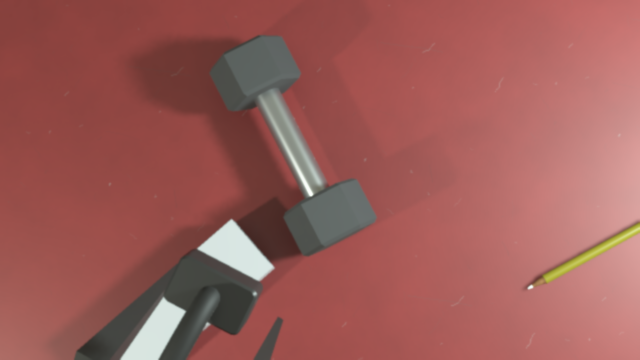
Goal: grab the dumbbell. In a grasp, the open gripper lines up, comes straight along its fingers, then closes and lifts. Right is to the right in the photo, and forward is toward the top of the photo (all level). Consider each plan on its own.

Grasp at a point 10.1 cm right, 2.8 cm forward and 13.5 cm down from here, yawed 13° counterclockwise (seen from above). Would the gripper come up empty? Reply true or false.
true

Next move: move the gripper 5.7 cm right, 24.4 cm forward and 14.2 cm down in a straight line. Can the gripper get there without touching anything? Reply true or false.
false
